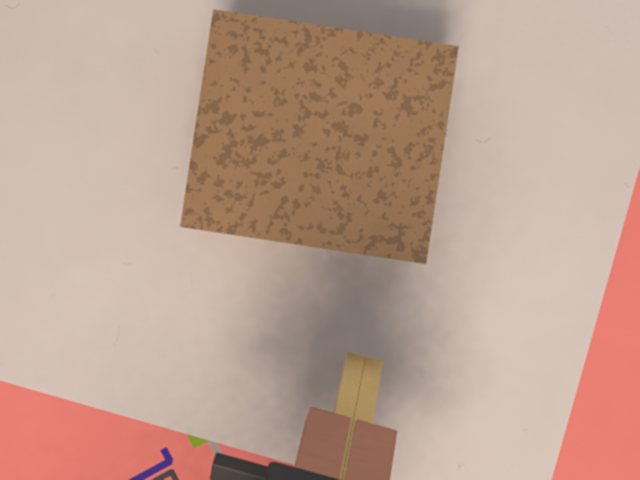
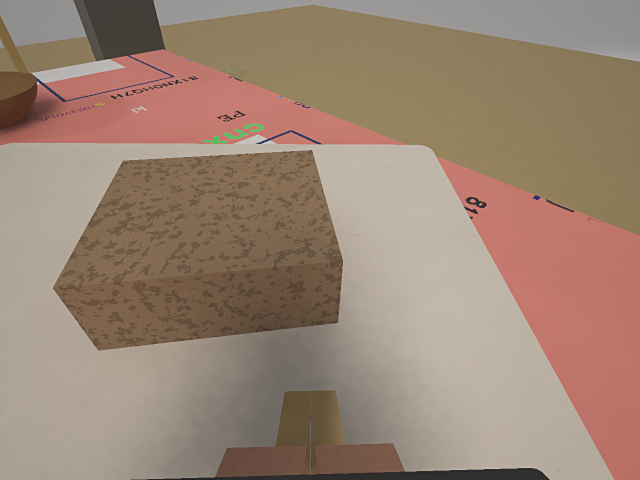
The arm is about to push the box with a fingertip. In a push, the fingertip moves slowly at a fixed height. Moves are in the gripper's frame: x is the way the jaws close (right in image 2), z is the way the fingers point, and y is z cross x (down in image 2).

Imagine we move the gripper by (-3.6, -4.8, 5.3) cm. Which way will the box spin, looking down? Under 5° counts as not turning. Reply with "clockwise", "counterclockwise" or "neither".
neither

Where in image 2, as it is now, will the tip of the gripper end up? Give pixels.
(234, 255)

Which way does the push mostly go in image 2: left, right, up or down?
up
